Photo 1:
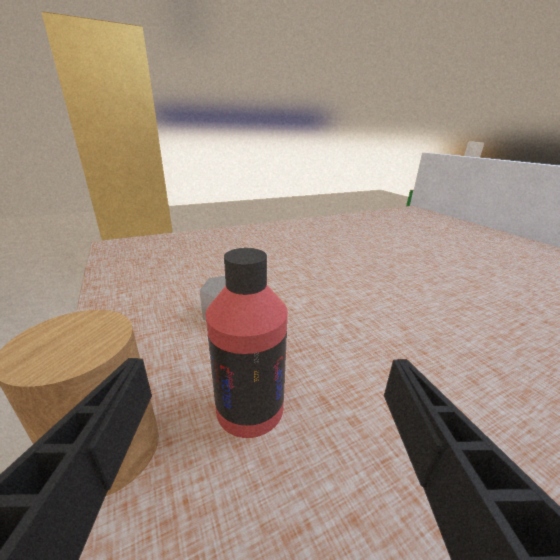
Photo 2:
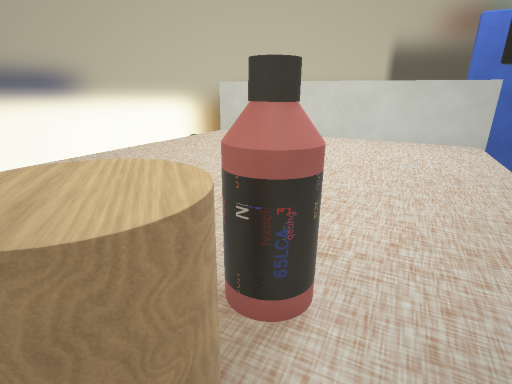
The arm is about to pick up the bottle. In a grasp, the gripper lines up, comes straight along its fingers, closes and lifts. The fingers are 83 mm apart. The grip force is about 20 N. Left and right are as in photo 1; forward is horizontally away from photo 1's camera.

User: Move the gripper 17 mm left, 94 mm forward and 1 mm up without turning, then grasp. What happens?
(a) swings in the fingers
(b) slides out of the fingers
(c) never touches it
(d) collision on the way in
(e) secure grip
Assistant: b

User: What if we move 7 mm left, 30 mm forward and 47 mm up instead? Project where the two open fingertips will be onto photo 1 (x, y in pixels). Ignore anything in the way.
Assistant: [138, 217] and [368, 221]

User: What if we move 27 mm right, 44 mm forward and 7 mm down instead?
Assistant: [243, 320] and [411, 321]

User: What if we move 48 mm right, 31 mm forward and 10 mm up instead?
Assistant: [288, 306] and [482, 308]

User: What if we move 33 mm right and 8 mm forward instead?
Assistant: [246, 363] and [467, 363]
